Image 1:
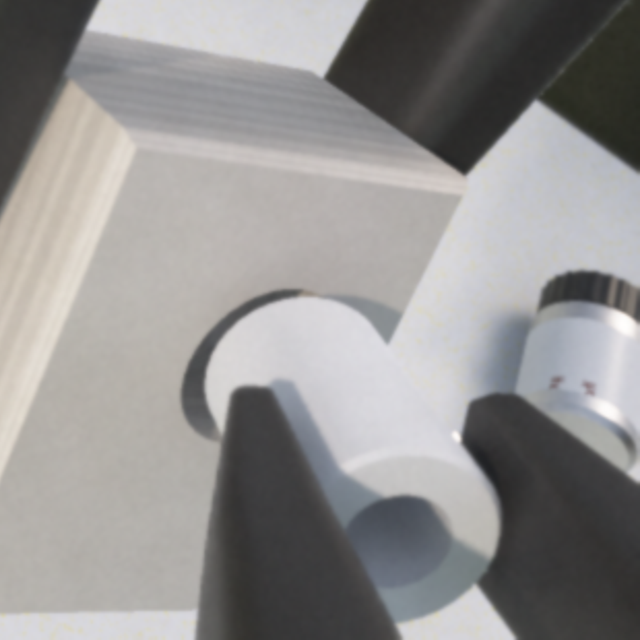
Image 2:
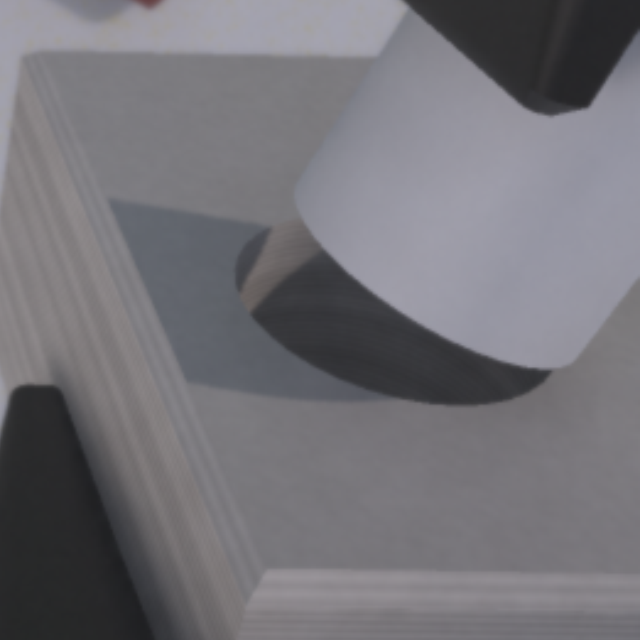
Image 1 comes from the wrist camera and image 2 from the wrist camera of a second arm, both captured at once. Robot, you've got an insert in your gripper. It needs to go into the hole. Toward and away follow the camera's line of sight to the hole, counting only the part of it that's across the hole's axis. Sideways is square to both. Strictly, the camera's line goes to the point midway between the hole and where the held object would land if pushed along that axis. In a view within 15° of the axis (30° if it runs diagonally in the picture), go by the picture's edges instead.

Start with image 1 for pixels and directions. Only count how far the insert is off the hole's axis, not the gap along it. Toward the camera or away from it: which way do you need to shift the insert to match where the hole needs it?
Away
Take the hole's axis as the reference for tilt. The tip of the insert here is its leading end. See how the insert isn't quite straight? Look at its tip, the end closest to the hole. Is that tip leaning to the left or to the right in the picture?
Right
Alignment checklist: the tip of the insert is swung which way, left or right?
right
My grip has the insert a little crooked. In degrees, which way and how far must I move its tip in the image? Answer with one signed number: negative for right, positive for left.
9°
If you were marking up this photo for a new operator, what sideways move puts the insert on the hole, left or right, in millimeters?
Left, 1.4 mm
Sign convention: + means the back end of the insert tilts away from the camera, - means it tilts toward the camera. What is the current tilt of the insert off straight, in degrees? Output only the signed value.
-16
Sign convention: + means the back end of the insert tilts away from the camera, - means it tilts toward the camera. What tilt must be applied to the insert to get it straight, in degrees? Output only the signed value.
+16
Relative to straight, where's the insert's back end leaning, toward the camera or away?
It's leaning toward the camera.
